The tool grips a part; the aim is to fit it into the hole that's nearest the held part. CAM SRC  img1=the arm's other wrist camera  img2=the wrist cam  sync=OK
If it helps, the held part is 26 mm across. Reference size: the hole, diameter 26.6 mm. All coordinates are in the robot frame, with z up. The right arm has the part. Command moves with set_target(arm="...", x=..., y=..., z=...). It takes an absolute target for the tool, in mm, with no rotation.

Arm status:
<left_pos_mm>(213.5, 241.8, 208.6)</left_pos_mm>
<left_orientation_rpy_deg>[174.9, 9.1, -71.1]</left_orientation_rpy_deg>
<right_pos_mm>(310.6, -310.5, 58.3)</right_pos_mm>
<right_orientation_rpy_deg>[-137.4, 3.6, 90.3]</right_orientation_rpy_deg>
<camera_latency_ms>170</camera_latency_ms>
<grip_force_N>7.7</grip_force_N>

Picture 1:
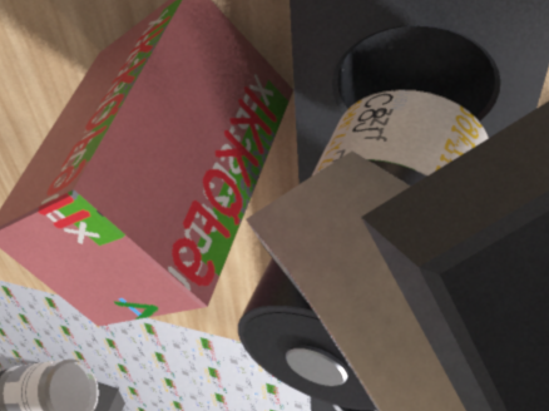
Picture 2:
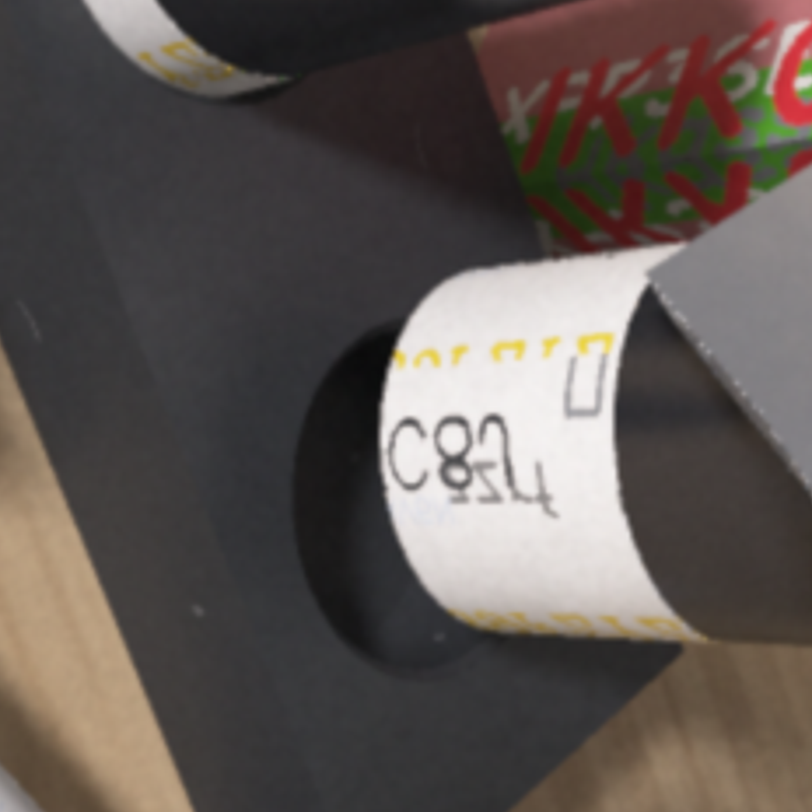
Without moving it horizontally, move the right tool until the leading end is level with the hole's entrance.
set_target(arm="right", x=310.6, y=-310.5, z=48.0)
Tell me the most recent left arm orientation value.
[174.9, 9.1, -71.1]
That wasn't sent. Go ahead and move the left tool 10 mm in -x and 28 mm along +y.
set_target(arm="left", x=203.5, y=269.8, z=208.6)
